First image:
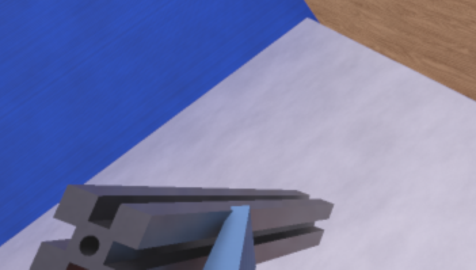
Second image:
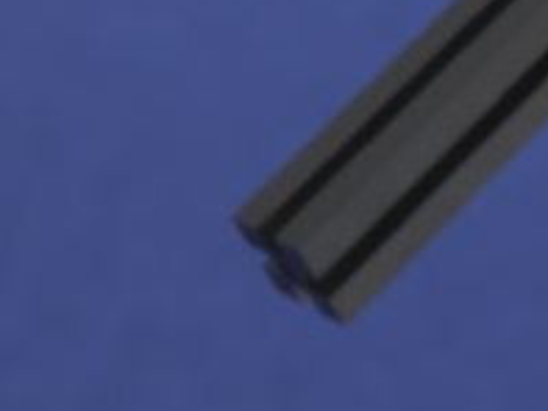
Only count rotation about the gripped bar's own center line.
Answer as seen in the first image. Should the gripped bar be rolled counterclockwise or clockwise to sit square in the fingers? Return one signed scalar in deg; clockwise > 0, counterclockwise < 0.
-20
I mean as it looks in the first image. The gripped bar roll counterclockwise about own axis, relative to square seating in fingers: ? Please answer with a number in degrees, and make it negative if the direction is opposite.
-20
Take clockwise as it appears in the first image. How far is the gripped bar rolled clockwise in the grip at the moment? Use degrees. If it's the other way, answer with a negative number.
20
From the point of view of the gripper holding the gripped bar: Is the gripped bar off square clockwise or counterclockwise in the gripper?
clockwise
